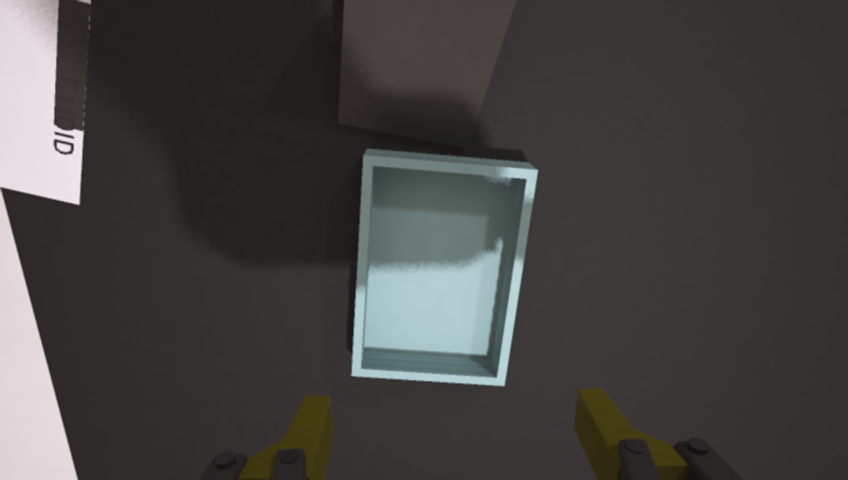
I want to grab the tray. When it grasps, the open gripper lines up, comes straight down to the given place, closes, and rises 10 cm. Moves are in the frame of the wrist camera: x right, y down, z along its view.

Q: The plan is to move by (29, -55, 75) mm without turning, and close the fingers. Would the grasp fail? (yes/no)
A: no

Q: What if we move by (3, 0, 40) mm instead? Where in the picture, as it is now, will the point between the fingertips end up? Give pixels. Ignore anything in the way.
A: (455, 377)

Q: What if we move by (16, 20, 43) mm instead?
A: (489, 427)
